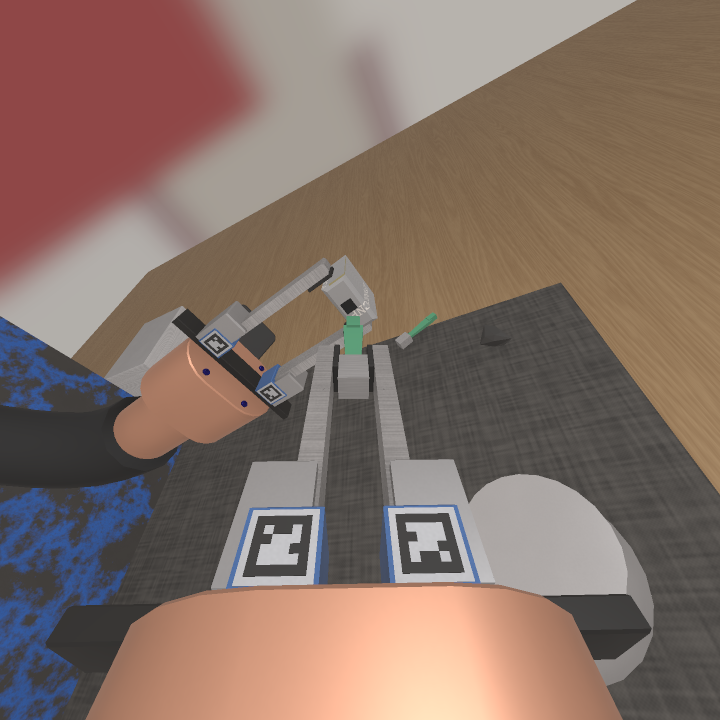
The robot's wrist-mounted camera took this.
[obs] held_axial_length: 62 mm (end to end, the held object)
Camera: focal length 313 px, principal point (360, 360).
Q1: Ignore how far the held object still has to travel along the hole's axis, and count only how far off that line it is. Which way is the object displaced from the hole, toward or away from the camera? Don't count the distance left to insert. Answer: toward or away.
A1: away

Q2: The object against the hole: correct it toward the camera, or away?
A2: toward the camera

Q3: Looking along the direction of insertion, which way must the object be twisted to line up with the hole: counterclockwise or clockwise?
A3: counterclockwise

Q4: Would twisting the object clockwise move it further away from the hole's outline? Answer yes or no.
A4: Yes

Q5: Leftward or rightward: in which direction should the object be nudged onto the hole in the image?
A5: Leftward
